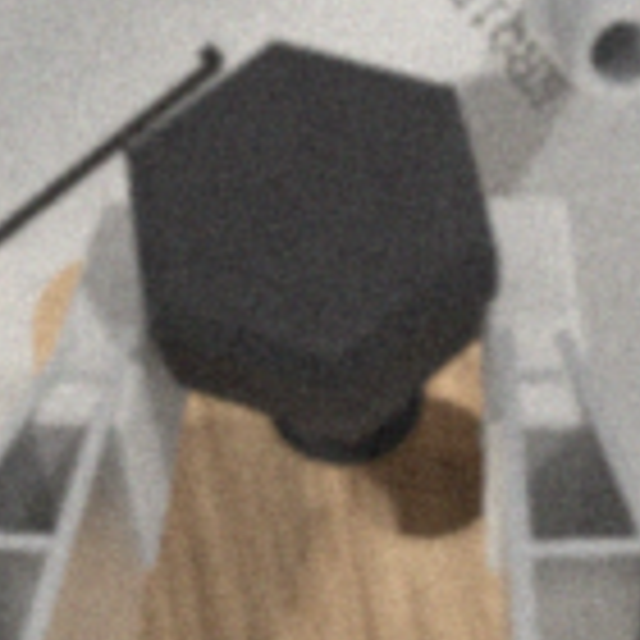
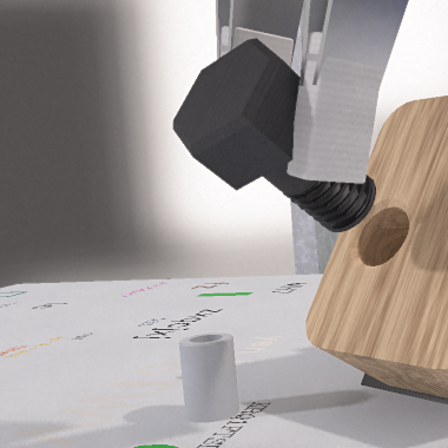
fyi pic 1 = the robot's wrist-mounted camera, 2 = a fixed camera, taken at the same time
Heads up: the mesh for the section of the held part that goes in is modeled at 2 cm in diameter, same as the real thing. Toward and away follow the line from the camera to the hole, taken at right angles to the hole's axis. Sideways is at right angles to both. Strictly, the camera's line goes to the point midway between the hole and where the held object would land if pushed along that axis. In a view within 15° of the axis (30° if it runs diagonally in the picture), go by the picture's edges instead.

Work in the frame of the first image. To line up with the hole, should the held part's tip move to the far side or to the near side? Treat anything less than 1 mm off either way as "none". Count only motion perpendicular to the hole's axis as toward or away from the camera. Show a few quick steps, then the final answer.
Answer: The first image: tip at (346, 392), hole at (425, 460)
The second image: tip at (349, 204), hole at (378, 233)
Let g be the gap along the axis, d the offset away from the first image's camera, and s the offset to the right in the first image
s ≈ -10.3 mm
In the first image it looks 7.1 mm out along the axis: 0.33 g + 0.94 d + 0.07 s = 7.1
In the second image it looks 11.7 mm out along the axis: 0.78 g - 0.11 d + 0.62 s = 11.7
Solving: g = 23.2 mm, d = 0.2 mm
Answer: none

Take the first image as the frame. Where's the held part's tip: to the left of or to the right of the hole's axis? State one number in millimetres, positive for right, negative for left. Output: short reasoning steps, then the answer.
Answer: Tip at (346, 392), hole at (425, 460)
Gap along the axis ≈ 23.3 mm
Pushed straight in, it lands at (348, 457)
Its miss has a component of 77.1 px left
Scale that way ≈ 7.46 px/mm
Offset = 77.1 / 7.46 = 10.3 mm
Answer: -10.3

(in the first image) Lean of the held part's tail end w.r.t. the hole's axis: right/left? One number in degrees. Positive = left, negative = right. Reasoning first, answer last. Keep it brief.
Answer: Tip at (346, 392)
50 mm back along its center line: (307, 210)
If it were straight, that would be at (340, 184)
The difference has a component of 31.7 px left
At about 11.15 px/mm, that's 31.7 / 11.15 = 2.8 mm
Its tail end leans asin(2.8 / 50) = 3° that way, so its tip points right
Answer: 3

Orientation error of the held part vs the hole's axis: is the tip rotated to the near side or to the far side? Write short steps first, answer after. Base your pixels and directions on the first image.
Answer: If it were straight, the held part would be seen about 22° from end-on
It's seen about 19° from end-on
Its tail end leans 22 - 19 = 3° to the near side, so its tip points to the far side
Answer: far side
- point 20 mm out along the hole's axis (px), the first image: (431, 406)
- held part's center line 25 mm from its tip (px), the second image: (294, 155)
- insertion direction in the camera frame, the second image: [0.62, 0.47, 0.63]
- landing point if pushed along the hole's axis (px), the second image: (399, 241)
